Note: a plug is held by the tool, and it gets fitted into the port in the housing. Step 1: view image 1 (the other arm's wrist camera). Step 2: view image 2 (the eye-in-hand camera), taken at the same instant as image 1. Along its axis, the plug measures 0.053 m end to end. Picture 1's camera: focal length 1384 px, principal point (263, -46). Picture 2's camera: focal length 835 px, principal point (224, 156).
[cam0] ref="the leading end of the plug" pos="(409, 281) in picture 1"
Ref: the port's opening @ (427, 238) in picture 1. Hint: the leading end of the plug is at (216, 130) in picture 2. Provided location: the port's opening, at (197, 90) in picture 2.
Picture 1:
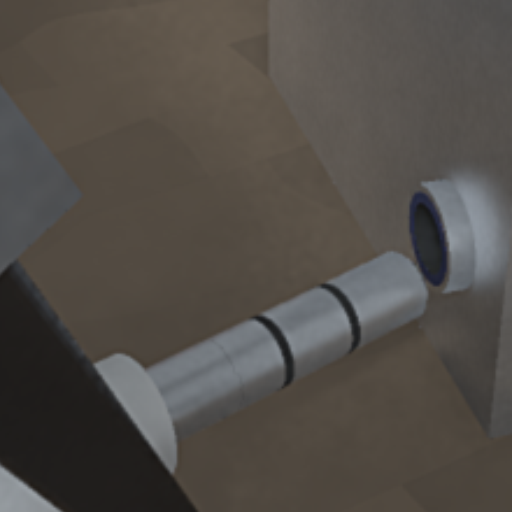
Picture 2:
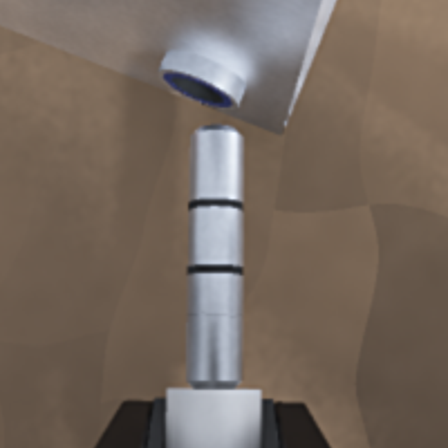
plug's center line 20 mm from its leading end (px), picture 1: (238, 367)
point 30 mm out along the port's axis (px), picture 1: (117, 296)
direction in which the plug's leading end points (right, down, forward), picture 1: [0.78, -0.22, 0.58]
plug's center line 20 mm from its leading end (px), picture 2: (214, 298)
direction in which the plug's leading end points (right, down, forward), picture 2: [0.01, -0.97, 0.26]
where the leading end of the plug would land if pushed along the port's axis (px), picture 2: (227, 105)
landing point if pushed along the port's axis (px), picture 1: (443, 274)
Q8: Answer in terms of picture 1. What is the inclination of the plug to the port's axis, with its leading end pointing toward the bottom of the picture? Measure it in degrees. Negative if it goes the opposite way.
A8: -11.9
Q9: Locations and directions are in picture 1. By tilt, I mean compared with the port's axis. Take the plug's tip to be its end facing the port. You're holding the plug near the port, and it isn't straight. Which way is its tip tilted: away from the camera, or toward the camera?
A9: away
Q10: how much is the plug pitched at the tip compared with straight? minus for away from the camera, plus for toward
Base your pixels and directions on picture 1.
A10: -18.3°
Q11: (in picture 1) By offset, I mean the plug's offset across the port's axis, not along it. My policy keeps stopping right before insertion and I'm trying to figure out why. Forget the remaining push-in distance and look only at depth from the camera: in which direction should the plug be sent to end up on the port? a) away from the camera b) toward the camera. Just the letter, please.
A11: a
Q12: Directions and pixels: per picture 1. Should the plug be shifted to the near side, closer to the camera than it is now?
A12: No
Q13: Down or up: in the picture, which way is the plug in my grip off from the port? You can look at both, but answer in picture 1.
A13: down
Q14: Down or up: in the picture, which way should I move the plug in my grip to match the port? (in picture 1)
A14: up
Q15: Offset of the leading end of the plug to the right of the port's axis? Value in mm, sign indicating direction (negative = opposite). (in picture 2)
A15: 4
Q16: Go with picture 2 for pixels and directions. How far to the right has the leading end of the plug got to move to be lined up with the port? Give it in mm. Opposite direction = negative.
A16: -4
